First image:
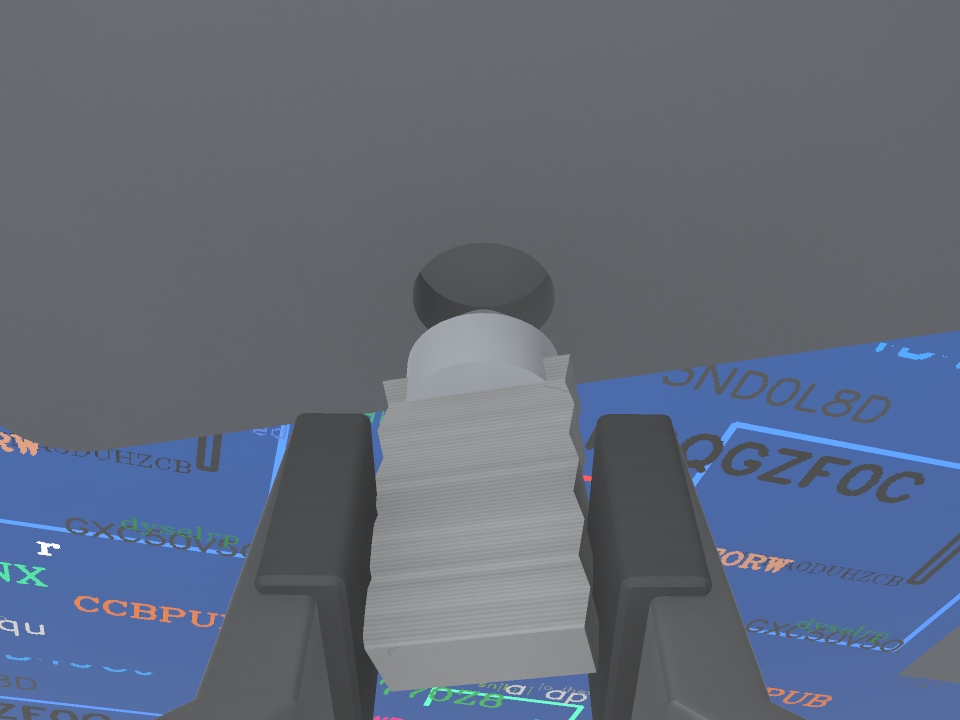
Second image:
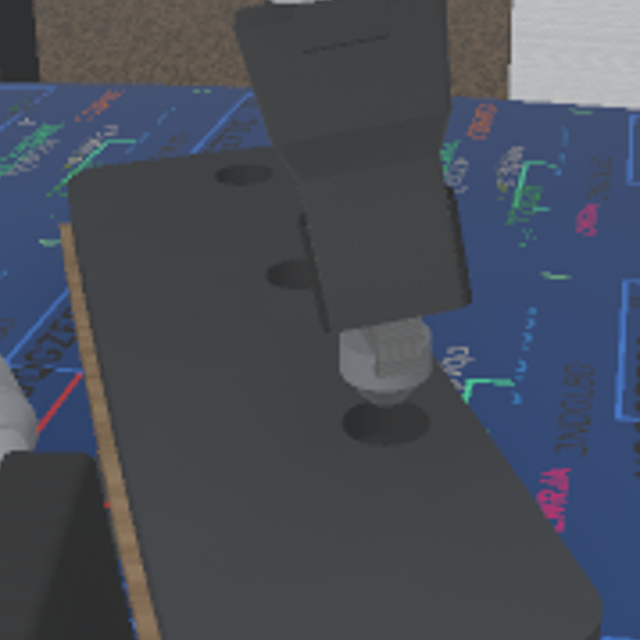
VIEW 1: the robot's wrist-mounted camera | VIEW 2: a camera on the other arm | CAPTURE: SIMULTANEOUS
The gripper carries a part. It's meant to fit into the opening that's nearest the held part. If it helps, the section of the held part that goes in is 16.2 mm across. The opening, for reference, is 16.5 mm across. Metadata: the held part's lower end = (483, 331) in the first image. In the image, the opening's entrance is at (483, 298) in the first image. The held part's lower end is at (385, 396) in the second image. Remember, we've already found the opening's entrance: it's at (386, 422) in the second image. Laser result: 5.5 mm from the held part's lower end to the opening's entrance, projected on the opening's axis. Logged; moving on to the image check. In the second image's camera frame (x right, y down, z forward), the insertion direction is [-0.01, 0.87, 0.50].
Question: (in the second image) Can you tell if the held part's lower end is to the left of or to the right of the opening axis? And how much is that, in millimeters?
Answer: 0 mm
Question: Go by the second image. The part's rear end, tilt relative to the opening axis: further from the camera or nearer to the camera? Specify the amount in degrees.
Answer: 0°
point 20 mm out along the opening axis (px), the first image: (483, 431)
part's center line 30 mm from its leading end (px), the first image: (482, 565)
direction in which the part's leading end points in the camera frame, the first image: [0.00, -0.71, 0.70]
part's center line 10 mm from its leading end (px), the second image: (385, 347)
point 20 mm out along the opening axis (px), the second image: (385, 324)
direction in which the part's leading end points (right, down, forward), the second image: [-0.01, 0.87, 0.50]
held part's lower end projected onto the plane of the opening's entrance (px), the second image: (386, 422)
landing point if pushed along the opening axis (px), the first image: (483, 298)
